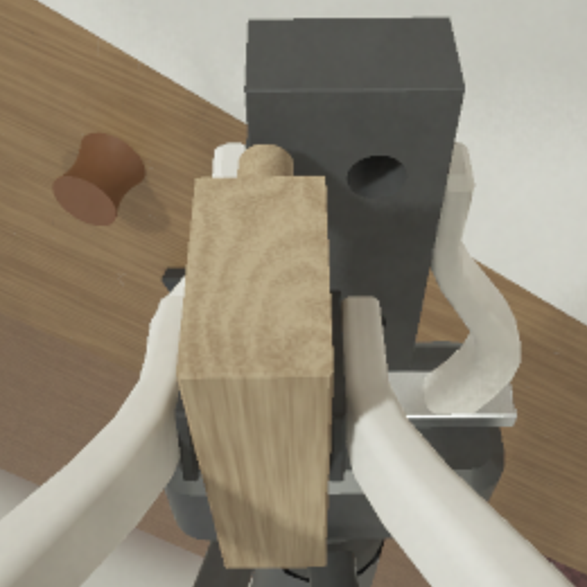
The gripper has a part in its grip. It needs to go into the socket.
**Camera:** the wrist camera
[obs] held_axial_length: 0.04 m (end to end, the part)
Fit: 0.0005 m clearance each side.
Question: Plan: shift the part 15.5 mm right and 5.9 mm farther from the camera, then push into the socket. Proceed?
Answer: Yes. It's already straight, so go ahead.
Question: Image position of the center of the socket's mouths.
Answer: (368, 259)
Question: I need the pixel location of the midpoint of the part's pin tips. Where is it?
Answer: (271, 248)
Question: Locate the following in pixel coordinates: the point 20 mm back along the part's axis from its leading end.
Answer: (269, 357)
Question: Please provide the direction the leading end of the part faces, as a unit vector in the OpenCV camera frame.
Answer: [-0.01, -0.78, 0.62]
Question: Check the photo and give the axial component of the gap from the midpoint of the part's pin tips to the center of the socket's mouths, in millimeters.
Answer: 2.1
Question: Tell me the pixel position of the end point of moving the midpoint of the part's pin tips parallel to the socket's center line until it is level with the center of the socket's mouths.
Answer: (271, 238)
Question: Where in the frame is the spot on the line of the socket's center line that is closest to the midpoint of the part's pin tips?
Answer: (369, 269)
